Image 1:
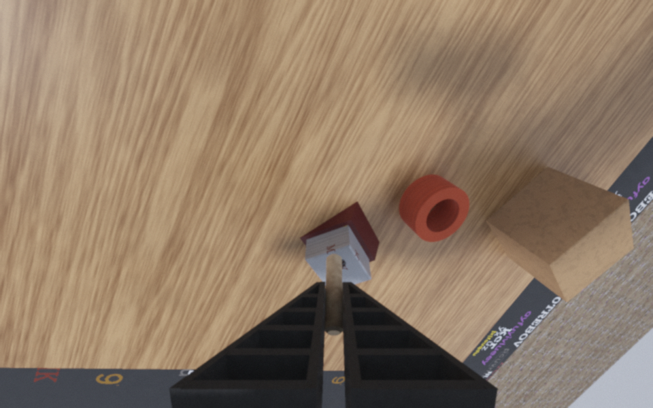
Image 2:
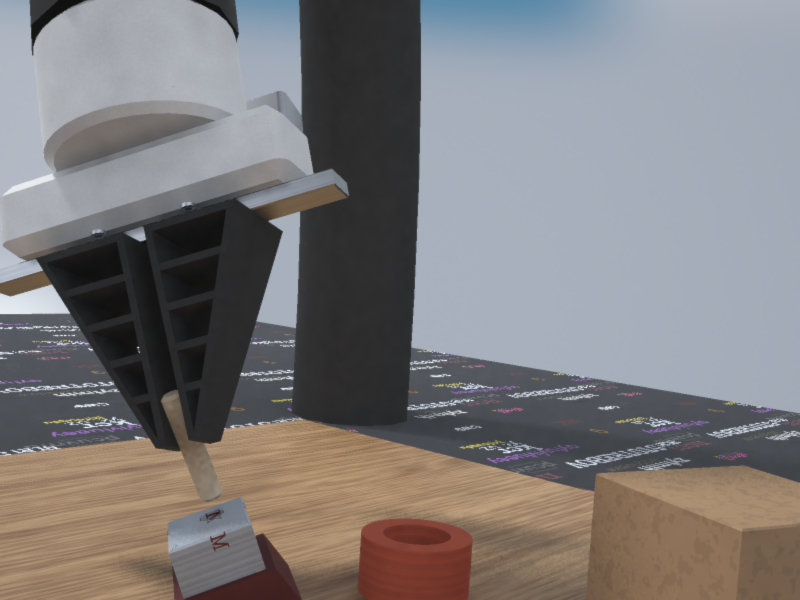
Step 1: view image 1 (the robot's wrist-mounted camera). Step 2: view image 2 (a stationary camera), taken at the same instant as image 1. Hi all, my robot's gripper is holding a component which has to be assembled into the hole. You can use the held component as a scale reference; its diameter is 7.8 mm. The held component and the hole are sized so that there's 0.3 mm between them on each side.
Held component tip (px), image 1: x=334, y=256
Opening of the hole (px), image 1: x=338, y=263
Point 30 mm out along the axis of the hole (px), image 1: x=339, y=315
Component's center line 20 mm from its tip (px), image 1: x=334, y=292
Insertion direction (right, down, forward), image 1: [-0.01, -0.62, 0.79]
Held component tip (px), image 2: x=212, y=497
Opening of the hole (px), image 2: x=211, y=515
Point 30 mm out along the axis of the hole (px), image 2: x=183, y=428
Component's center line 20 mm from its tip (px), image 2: x=191, y=443
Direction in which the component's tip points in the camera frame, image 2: [0.31, 0.92, 0.24]
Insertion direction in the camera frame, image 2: [0.27, 0.95, 0.14]
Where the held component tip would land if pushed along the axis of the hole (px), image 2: x=215, y=506
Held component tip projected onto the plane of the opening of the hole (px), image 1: x=334, y=252
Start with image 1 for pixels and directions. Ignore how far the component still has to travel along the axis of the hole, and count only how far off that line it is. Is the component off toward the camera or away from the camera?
toward the camera
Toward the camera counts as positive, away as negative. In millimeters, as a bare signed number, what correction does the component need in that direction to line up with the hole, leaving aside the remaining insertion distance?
-8.8
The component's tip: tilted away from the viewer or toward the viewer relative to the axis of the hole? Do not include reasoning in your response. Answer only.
Toward
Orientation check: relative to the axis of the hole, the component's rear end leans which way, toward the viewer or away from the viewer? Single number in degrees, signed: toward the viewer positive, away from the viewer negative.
-6
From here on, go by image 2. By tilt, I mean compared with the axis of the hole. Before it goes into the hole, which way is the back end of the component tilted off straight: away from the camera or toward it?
The back end is tilted 5° toward the camera.
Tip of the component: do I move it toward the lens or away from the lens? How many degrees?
Toward the lens, 5°
